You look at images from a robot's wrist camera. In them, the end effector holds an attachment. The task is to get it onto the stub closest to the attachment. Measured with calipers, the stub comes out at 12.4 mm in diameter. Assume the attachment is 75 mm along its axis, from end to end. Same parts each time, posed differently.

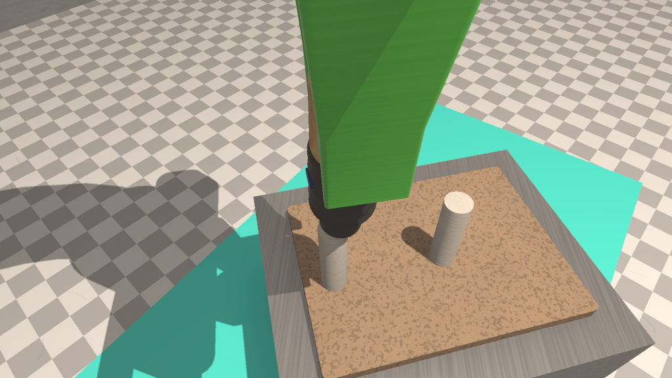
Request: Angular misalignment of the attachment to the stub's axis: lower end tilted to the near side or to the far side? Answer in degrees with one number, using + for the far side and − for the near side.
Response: 12

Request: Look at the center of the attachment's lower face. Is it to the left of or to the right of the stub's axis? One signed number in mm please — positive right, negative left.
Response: 3

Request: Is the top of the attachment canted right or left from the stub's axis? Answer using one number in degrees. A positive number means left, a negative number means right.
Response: -3
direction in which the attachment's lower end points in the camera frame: [-0.04, 0.50, 0.87]
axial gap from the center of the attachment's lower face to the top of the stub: 8 mm

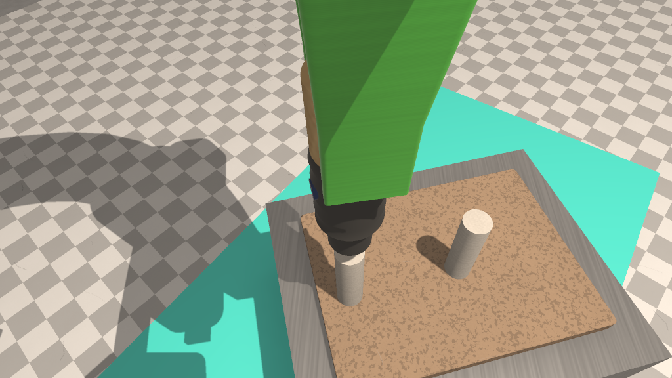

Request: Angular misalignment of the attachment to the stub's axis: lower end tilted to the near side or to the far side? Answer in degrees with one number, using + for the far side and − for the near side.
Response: 0

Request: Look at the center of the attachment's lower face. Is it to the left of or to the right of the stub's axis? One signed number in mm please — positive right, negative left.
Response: 0

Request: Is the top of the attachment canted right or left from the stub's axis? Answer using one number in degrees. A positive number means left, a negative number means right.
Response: 0
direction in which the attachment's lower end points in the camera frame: [0.03, 0.61, 0.79]
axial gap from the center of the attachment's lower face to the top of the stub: 11 mm

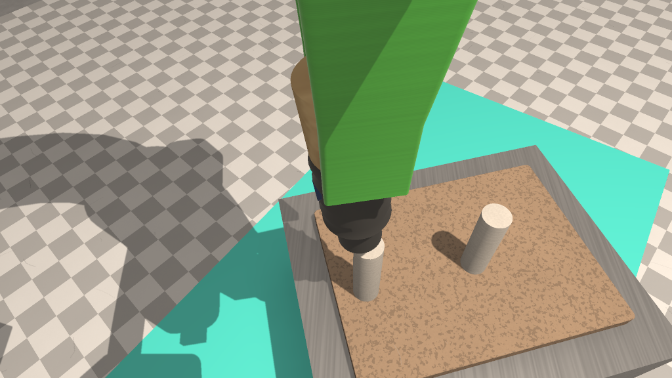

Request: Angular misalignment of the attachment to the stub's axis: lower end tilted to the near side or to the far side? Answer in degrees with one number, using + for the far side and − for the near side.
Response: 2

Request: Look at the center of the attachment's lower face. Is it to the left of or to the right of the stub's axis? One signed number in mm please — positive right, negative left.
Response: -4

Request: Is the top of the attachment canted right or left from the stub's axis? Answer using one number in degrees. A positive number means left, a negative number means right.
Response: 5
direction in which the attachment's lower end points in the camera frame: [0.11, 0.59, 0.80]
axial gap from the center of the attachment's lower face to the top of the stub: 9 mm

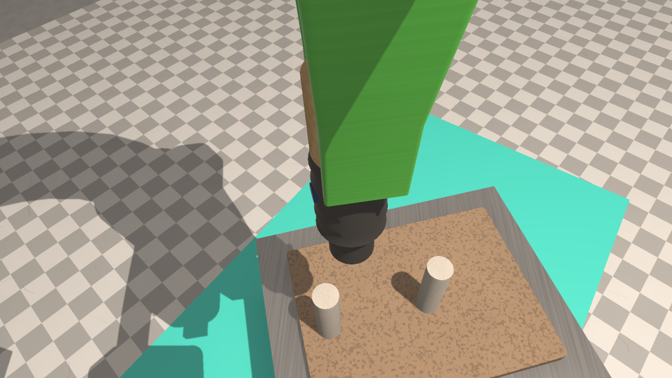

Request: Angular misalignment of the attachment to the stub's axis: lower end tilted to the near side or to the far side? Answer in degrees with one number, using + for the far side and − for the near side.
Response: -3

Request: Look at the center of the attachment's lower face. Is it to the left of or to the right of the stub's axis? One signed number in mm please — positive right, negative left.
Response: 12

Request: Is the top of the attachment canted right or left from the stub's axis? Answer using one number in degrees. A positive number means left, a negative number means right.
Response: 0
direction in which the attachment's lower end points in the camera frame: [0.04, 0.65, 0.76]
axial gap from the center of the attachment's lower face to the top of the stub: 42 mm

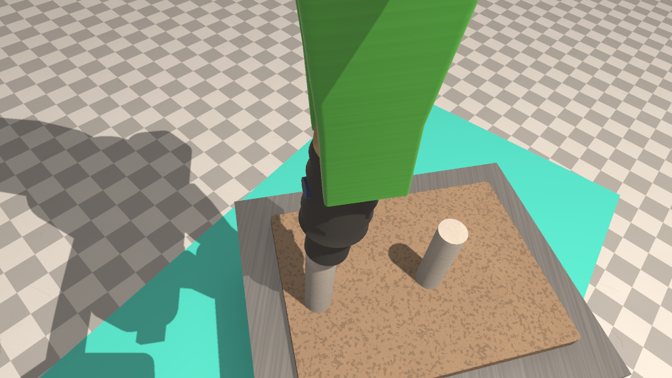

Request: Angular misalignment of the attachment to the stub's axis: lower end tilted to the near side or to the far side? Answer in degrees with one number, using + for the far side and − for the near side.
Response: -5

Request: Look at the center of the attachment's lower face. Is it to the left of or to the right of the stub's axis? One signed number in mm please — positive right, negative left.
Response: 2

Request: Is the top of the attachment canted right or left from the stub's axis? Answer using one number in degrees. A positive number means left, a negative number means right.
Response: -5
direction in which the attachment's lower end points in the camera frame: [-0.16, 0.67, 0.73]
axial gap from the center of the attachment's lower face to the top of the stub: 7 mm
